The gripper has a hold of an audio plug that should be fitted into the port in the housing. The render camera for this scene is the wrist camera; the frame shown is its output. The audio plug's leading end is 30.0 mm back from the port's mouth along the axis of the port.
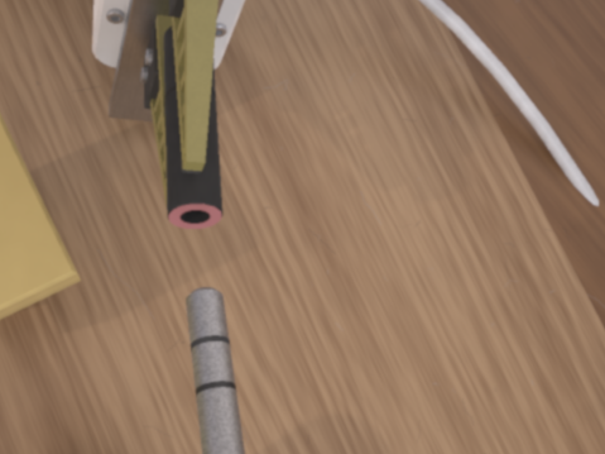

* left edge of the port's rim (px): (180, 217)
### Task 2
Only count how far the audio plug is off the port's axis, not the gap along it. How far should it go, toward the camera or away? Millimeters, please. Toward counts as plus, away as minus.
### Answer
-30 mm
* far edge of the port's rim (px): (195, 223)
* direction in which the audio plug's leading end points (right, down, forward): [-0.14, -0.84, 0.52]
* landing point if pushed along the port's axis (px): (197, 142)
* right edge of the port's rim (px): (210, 216)
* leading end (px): (203, 293)
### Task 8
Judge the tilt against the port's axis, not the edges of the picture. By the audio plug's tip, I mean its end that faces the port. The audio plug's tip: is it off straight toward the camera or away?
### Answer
Away, by 4°.
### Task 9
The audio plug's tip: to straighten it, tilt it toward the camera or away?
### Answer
Toward, by 4°.
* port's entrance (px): (195, 216)
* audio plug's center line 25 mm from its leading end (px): (222, 442)
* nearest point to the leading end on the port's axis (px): (200, 348)
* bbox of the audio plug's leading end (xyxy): [190, 287, 216, 298]
